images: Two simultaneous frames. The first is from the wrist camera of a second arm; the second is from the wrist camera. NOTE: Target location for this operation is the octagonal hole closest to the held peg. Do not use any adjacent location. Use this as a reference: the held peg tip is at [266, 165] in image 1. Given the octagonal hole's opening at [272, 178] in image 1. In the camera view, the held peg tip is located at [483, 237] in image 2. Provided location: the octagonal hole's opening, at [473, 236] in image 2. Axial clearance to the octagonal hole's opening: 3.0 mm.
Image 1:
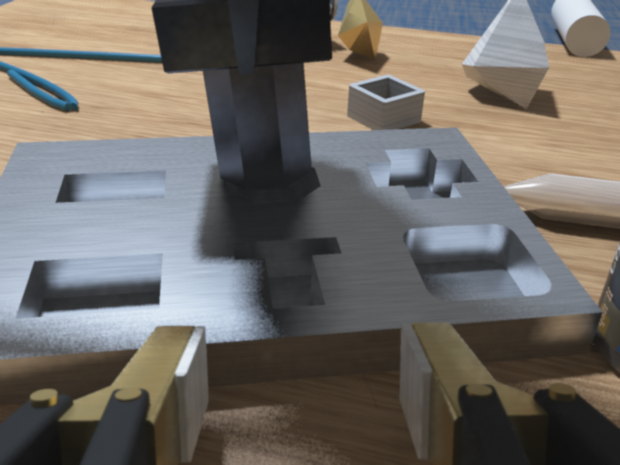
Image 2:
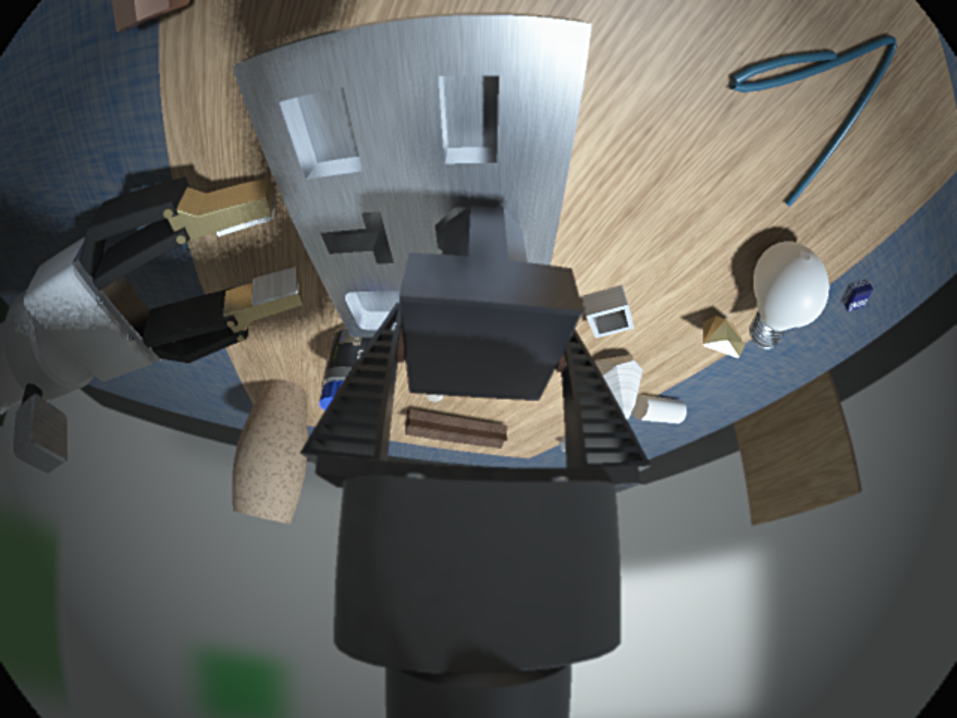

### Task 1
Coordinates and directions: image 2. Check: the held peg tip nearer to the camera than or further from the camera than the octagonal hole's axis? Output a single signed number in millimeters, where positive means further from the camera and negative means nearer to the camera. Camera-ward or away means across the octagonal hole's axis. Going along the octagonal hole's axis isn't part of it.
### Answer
-1.8
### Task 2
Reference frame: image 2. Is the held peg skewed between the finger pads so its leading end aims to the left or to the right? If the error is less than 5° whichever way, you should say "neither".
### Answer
neither
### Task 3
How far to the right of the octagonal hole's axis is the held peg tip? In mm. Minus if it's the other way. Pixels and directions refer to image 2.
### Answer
4.5
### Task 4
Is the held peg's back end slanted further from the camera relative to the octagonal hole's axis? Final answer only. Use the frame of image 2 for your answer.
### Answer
no
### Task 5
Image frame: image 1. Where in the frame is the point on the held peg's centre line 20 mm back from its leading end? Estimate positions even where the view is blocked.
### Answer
[260, 115]
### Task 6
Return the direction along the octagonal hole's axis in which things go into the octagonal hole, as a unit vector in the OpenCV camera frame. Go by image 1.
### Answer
[-0.03, 0.83, 0.55]
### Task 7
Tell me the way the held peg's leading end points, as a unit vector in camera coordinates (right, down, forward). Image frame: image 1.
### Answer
[0.07, 0.83, 0.56]
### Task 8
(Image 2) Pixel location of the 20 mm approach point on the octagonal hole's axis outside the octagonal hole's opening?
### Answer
[471, 266]
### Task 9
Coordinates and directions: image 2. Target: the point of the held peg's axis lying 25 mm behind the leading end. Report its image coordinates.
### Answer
[483, 273]
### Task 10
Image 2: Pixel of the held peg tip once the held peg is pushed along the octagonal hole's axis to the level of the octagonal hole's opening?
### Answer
[483, 233]
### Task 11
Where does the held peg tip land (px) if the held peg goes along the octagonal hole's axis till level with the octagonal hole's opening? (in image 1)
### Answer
[266, 173]
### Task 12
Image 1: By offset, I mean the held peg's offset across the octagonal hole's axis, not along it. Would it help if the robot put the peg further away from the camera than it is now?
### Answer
No
